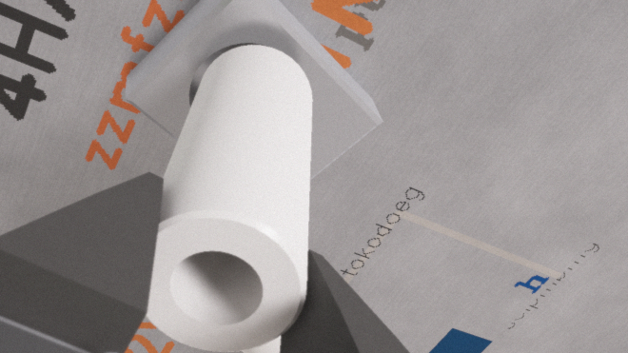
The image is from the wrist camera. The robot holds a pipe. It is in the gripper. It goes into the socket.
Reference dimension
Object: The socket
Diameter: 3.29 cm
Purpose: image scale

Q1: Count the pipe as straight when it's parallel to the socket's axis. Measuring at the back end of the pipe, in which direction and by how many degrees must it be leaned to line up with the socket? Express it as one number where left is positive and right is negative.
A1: -9.0°

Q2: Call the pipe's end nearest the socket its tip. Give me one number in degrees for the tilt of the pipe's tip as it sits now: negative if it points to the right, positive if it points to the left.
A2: -9.0°

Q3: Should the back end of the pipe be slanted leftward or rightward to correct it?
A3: It should be slanted rightward.

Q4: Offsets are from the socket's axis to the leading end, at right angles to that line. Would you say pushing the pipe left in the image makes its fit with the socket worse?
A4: No

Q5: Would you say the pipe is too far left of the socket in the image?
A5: No

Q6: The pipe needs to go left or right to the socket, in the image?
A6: Left

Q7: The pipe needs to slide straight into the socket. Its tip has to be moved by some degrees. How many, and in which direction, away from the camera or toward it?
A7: 7.3 degrees, toward the camera.

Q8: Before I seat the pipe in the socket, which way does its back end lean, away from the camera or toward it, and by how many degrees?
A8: Toward the camera, by 7.3 degrees.

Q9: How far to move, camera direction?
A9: 3.1 mm away from the camera.
